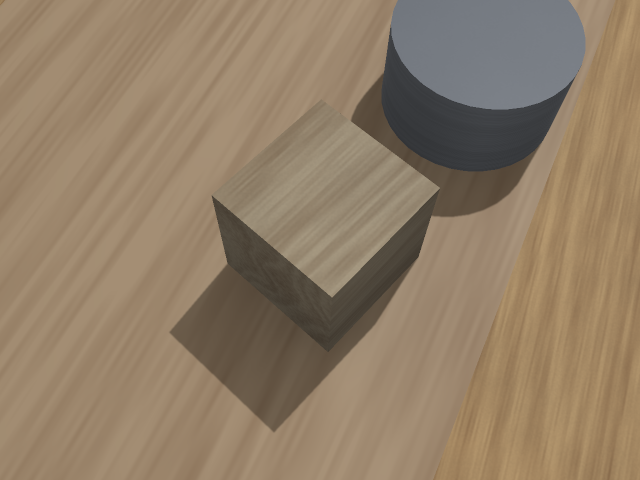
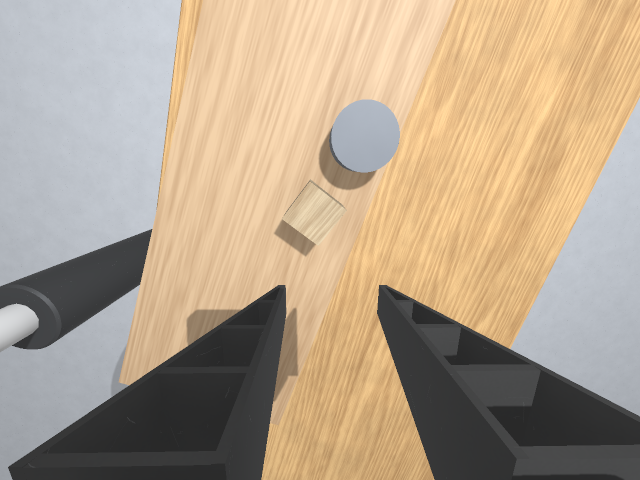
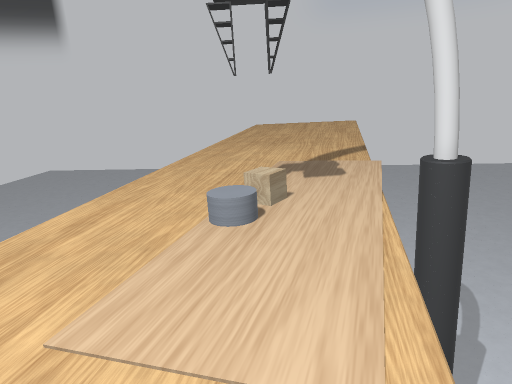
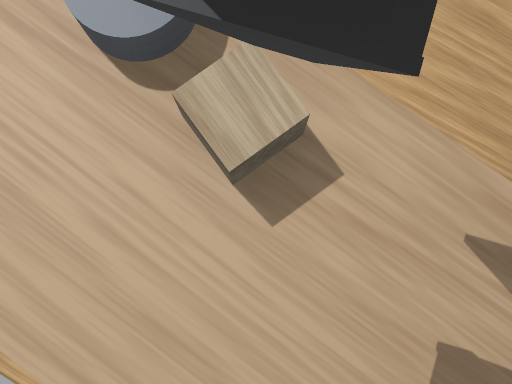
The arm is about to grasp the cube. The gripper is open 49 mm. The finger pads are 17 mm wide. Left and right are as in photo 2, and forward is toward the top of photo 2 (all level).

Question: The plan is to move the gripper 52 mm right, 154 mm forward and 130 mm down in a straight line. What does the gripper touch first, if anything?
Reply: Nothing
